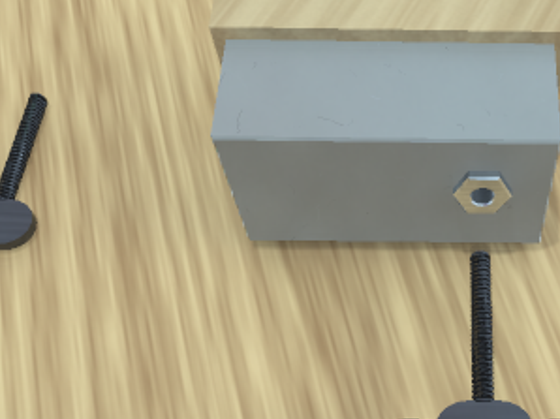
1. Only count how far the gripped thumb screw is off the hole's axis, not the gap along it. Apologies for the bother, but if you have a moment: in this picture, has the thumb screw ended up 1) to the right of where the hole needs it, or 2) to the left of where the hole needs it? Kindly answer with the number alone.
2

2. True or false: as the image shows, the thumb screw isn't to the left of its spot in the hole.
False

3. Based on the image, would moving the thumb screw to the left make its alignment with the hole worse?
Yes

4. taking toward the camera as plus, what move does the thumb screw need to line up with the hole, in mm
+1 mm

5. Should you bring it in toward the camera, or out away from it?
In toward the camera

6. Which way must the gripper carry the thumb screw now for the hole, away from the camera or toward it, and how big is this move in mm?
Toward the camera, 1 mm.
